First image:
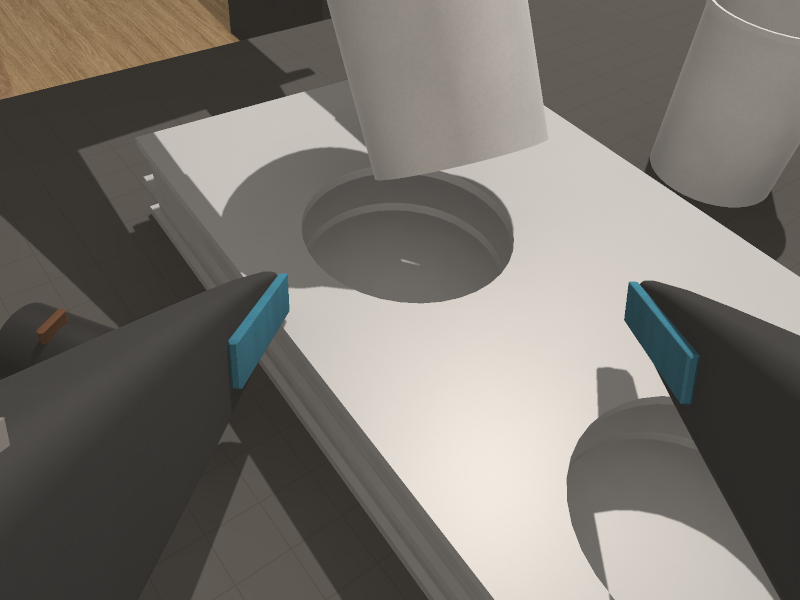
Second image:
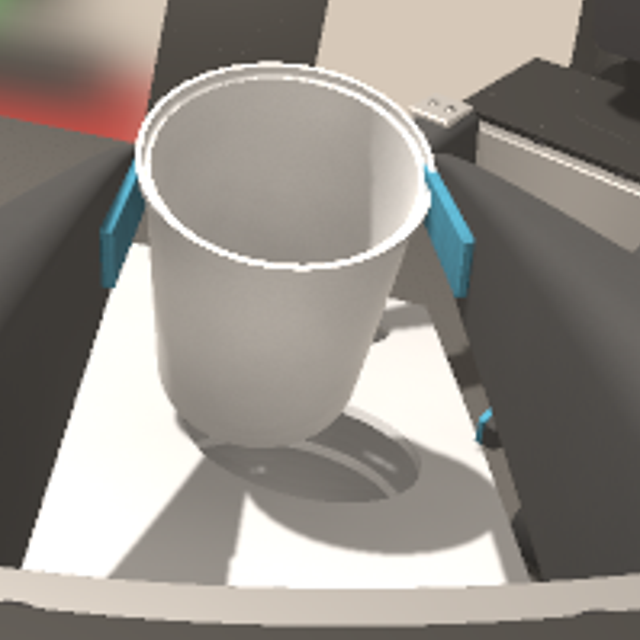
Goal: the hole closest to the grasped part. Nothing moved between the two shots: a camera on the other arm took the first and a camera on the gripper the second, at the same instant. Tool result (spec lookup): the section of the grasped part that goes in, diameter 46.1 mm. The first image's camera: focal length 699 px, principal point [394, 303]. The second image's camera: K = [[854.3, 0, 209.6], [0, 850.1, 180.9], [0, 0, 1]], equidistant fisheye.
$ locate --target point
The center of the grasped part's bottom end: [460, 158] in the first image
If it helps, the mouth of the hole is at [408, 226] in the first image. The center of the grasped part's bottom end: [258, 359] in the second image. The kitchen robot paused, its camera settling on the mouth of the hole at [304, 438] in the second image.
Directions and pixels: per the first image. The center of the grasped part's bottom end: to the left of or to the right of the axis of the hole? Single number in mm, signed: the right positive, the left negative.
10.9
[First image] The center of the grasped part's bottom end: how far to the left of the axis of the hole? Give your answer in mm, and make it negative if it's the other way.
-10.9
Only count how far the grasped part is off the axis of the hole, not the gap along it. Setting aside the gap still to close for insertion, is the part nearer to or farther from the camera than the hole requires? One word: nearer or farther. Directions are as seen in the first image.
farther
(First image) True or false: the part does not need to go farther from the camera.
True
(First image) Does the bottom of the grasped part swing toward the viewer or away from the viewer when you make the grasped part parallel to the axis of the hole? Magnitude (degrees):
29° away
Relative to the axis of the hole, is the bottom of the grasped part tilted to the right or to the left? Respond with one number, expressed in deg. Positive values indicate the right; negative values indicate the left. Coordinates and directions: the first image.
21
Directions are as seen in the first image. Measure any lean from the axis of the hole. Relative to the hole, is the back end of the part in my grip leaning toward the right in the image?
No
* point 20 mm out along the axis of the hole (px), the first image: [415, 165]
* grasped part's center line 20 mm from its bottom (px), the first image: [443, 80]
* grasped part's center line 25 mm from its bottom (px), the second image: [267, 293]
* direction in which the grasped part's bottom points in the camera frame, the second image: [-0.04, 0.71, 0.70]
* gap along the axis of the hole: 17.2 mm
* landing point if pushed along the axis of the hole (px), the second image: [242, 425]
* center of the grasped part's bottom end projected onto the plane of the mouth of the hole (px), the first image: [451, 209]
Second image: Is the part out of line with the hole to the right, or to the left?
left
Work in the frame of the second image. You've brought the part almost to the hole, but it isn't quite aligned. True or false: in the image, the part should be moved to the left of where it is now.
False
